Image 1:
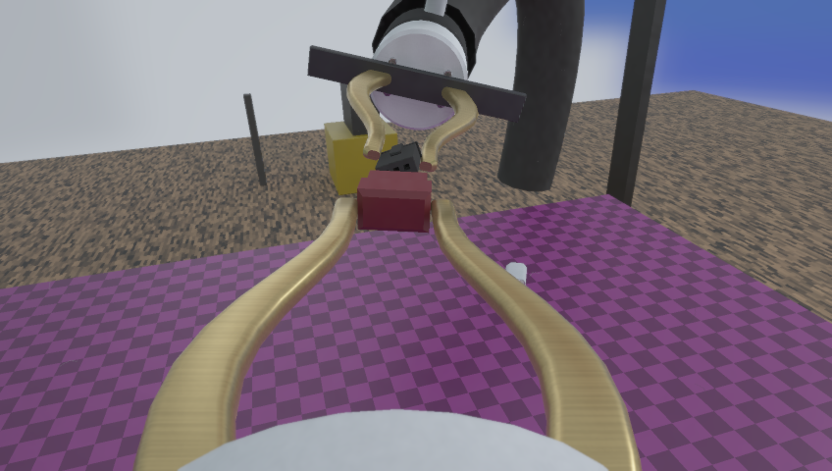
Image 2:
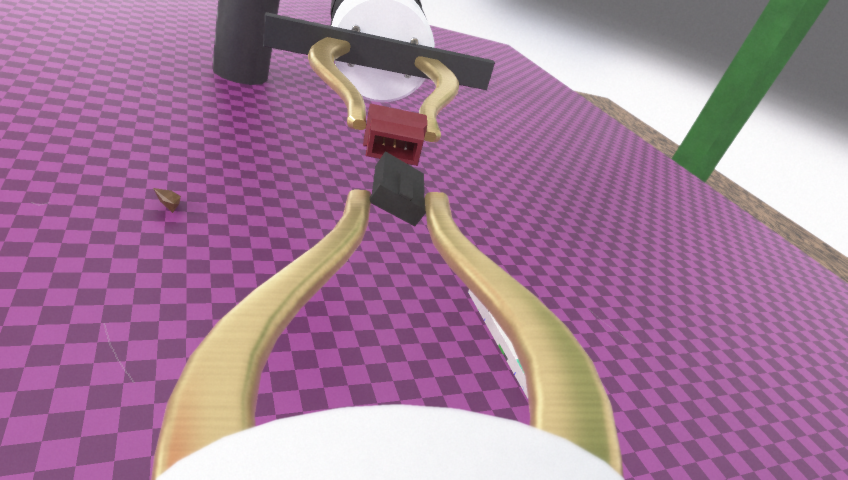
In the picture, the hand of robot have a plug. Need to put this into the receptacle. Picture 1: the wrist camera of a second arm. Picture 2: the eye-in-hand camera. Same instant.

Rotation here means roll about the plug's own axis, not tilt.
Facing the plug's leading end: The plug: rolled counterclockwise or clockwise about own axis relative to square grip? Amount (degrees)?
31 degrees counterclockwise

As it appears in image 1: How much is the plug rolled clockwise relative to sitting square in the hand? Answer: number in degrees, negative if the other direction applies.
-31

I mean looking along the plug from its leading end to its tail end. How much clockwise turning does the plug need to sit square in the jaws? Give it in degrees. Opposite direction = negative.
+31
